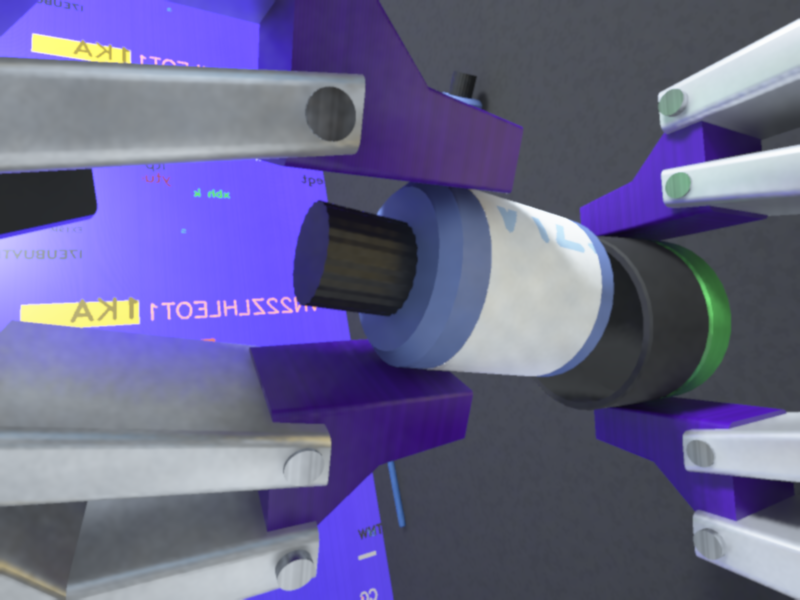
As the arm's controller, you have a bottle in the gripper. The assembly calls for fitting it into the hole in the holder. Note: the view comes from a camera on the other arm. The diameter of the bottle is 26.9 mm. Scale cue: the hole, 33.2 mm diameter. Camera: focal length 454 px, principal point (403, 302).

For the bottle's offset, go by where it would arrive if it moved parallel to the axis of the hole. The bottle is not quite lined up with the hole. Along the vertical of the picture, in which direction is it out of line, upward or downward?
Upward
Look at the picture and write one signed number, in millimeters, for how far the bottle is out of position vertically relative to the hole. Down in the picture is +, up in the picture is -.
-4.6 mm
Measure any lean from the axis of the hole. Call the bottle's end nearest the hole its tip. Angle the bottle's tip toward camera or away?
toward
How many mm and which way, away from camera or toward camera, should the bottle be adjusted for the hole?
10.5 mm away from the camera.
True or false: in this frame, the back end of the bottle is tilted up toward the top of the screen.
True
